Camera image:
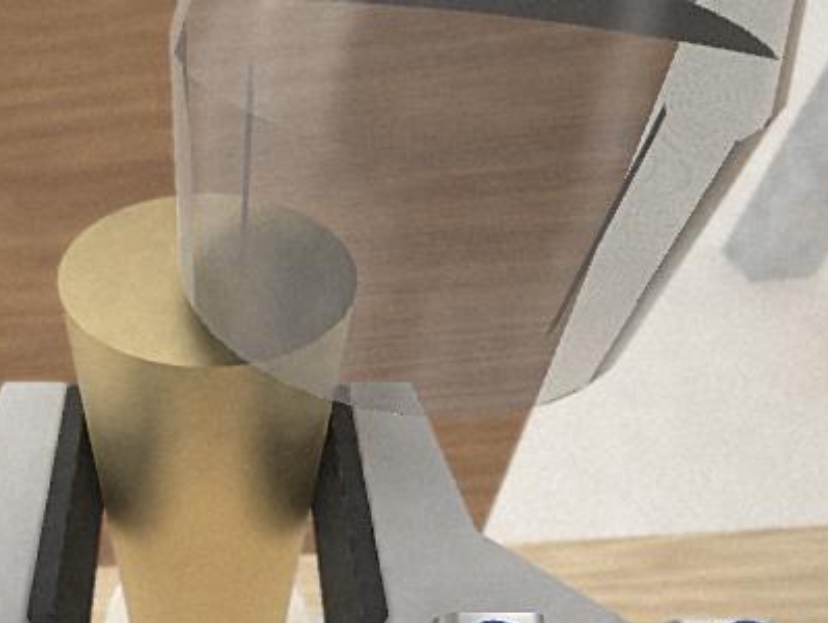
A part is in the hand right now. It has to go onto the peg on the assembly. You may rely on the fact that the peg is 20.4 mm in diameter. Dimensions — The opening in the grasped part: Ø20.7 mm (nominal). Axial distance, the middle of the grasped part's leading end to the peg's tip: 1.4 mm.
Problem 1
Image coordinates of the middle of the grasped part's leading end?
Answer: (398, 264)

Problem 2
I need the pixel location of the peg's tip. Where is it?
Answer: (207, 268)

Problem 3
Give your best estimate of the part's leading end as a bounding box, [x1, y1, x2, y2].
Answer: [181, 161, 634, 420]

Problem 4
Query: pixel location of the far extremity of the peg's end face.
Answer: (228, 194)

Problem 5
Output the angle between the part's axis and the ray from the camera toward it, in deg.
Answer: 59 degrees

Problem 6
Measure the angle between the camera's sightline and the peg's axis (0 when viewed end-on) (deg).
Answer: 57 degrees

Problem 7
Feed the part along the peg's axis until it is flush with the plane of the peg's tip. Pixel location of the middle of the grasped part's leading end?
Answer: (393, 283)

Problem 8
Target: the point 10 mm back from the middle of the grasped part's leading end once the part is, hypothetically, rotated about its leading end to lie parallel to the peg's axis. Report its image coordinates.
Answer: (443, 93)
